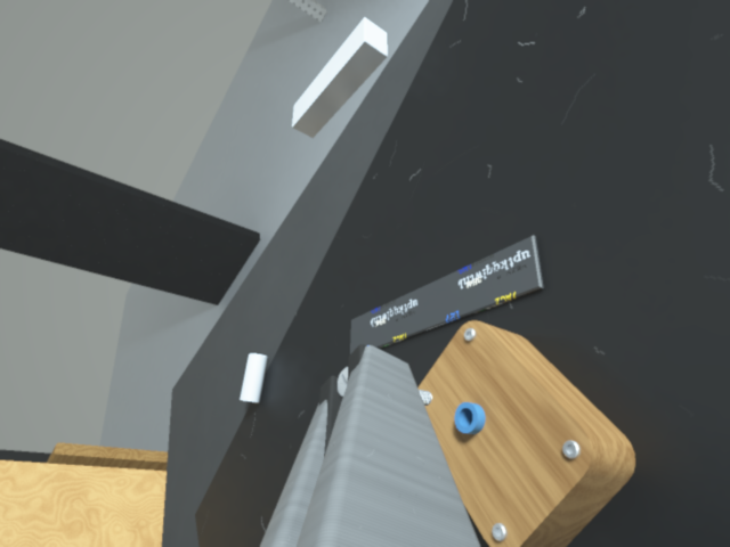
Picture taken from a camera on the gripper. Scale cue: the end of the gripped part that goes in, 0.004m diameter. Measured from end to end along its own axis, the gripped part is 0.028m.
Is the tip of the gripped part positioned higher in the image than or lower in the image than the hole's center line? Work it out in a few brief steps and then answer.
Tip at (427, 398), hole at (465, 417)
Gap along the axis ≈ 13.3 mm
Pushed straight in, it lands at (460, 405)
Its miss has a component of 10.9 px toward the top of the picture
Scale that way ≈ 3.57 px/mm
Offset = 10.9 / 3.57 = 3.1 mm
Answer: higher
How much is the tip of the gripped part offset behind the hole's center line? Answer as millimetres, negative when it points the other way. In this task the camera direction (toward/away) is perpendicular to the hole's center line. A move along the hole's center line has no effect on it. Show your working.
Tip at (427, 398), hole at (465, 417)
Gap along the axis ≈ 13.3 mm
Pushed straight in, it lands at (460, 405)
Its miss has a component of 7.0 px away from the viewer
Scale that way ≈ 2.62 px/mm
Offset = 7.0 / 2.62 = 2.7 mm
Answer: 2.7
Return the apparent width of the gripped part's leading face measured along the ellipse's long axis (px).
15 px
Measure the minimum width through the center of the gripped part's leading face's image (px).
10 px
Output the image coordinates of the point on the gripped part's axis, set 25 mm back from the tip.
(354, 383)
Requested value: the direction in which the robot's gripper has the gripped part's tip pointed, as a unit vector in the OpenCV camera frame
[0.80, 0.29, 0.53]
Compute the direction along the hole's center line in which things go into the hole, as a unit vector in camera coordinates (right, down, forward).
[0.80, 0.29, 0.53]
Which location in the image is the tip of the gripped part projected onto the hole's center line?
(432, 411)
